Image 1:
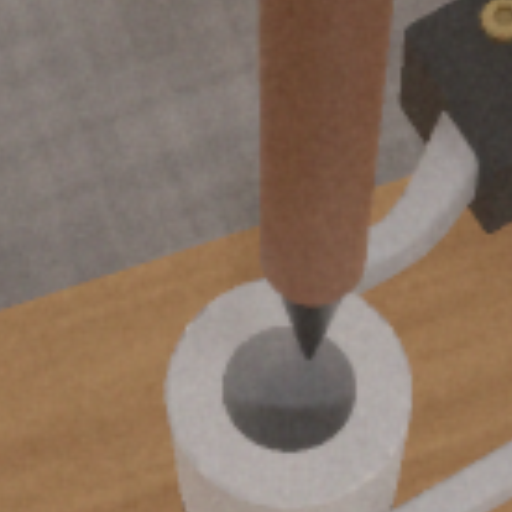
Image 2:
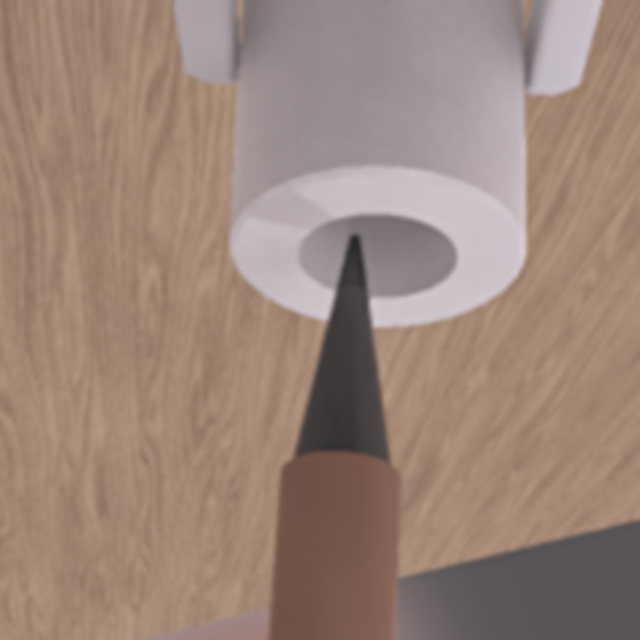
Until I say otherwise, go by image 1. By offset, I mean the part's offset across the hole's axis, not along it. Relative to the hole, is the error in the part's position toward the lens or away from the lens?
Away from the lens

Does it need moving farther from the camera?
No.

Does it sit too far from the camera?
Yes.

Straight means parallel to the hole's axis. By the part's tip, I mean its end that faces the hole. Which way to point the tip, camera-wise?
Away from the camera.

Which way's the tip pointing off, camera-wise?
Toward the camera.

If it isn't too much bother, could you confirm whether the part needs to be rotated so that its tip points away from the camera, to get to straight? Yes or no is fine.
Yes

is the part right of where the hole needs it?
yes

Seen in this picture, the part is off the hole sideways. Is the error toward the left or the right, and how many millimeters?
Toward the right, 2 mm
